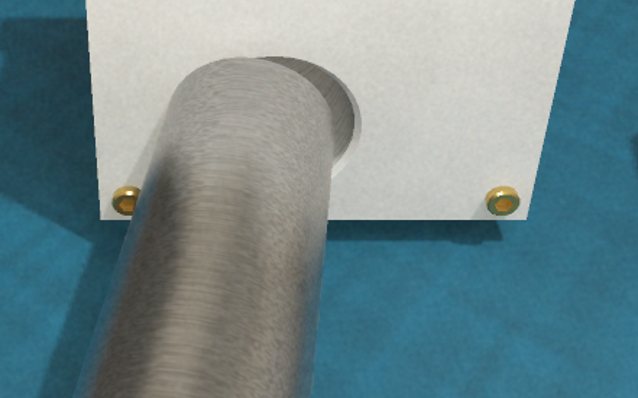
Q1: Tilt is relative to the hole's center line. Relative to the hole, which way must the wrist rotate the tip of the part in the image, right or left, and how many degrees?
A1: Left, 10 degrees

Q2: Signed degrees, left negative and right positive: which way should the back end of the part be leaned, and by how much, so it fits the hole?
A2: +10°

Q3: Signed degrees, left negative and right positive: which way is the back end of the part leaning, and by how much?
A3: -10°

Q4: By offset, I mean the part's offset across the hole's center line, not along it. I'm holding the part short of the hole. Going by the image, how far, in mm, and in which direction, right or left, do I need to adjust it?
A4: 3.6 mm, right

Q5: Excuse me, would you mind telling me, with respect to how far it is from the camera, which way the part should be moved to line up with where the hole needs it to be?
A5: Farther from the camera

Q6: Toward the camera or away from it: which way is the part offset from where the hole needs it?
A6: Toward

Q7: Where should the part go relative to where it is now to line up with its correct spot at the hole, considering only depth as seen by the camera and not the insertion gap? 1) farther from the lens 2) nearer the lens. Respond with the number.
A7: 1
